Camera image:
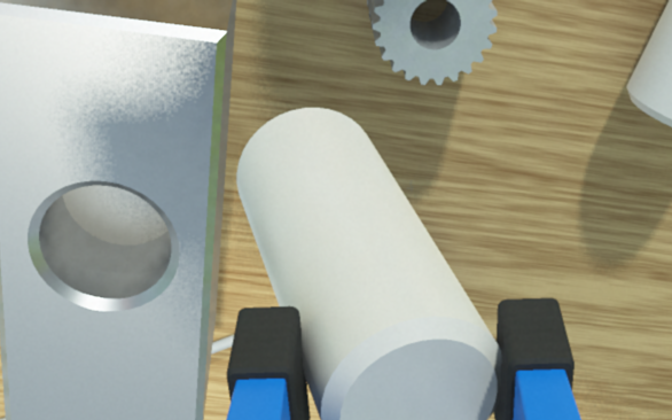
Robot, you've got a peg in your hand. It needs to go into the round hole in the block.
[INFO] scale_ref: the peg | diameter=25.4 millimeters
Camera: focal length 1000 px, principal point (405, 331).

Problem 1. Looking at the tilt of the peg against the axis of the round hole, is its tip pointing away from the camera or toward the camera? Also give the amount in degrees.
toward, 1 degree
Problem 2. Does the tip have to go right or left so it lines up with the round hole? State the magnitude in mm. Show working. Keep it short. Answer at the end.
Tip at (305, 169), round hole at (104, 248)
Gap along the axis ≈ 13.7 mm
Pushed straight in, it lands at (304, 139)
Its miss has a component of 178.6 px right
Scale that way ≈ 5.22 px/mm
Offset = 178.6 / 5.22 = 34.2 mm
Final answer: left, 34.2 mm
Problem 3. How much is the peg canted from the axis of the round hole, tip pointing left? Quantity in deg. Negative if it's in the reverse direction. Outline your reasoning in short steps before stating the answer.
Tip at (305, 169)
50 mm back along its center line: (382, 328)
If it were straight, that would be at (309, 317)
The difference has a component of 75.7 px right
At about 7.02 px/mm, that's 75.7 / 7.02 = 10.8 mm
Its rear end leans asin(10.8 / 50) = 12° that way, so its tip points left
Final answer: +12
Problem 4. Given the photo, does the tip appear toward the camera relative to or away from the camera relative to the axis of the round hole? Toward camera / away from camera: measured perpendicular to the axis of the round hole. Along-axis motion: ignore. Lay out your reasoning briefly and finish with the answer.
Tip at (305, 169), round hole at (104, 248)
Gap along the axis ≈ 13.7 mm
Pushed straight in, it lands at (304, 139)
Its miss has a component of 144.6 px toward the camera
Scale that way ≈ 4.6 px/mm
Offset = 144.6 / 4.6 = 31.4 mm
Final answer: toward
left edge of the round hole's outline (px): (37, 236)
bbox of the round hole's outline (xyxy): [37, 189, 170, 303]
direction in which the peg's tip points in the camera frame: [-0.30, -0.58, 0.76]
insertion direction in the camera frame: [-0.09, -0.55, 0.83]
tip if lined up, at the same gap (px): (93, 283)
